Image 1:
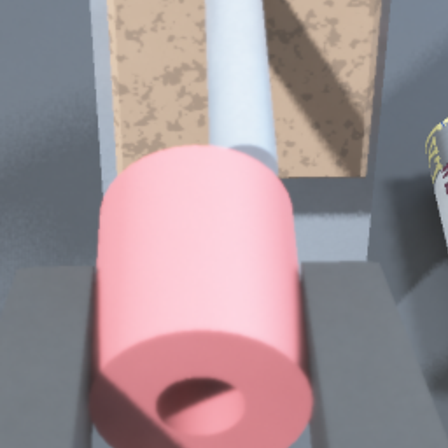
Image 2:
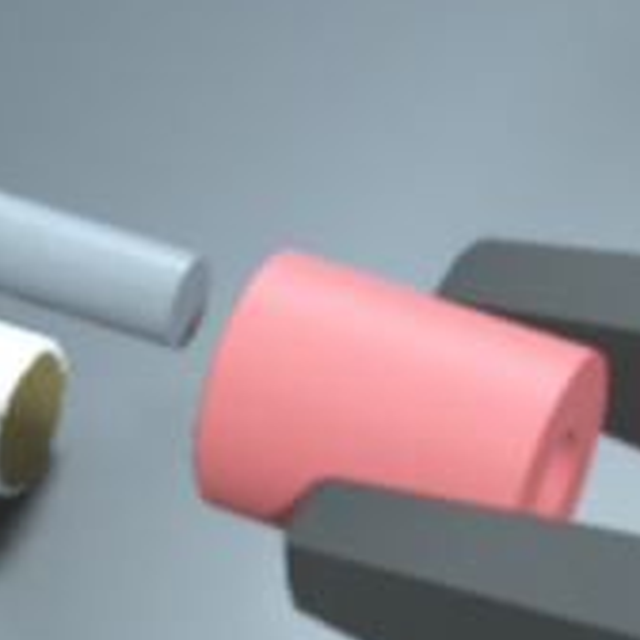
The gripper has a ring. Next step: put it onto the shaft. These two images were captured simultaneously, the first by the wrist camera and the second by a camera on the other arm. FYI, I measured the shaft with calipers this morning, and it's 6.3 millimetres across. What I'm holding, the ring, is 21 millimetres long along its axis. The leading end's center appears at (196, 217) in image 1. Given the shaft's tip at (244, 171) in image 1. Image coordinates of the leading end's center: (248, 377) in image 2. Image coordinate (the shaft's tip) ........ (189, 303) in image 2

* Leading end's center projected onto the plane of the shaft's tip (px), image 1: (195, 172)
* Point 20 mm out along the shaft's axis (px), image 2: (470, 393)
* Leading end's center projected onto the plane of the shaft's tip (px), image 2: (159, 348)
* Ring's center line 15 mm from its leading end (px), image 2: (462, 451)
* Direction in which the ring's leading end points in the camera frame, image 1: [0.01, -0.63, 0.78]
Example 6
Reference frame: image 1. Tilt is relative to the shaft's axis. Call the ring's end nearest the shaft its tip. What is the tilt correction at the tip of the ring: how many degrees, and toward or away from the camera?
1.7° away from the camera
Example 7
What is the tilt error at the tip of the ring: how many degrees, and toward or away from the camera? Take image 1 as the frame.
1.7° toward the camera
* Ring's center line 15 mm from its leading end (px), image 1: (198, 344)
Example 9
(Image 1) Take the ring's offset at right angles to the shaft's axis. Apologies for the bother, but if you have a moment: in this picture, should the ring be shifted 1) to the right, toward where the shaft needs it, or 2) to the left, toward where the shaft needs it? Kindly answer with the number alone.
1
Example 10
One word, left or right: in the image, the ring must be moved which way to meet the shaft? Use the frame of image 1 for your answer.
right
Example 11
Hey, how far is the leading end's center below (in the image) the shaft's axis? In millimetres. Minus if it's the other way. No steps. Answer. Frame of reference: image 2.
+3.4
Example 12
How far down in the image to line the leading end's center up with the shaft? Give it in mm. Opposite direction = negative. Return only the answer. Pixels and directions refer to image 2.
-3.4
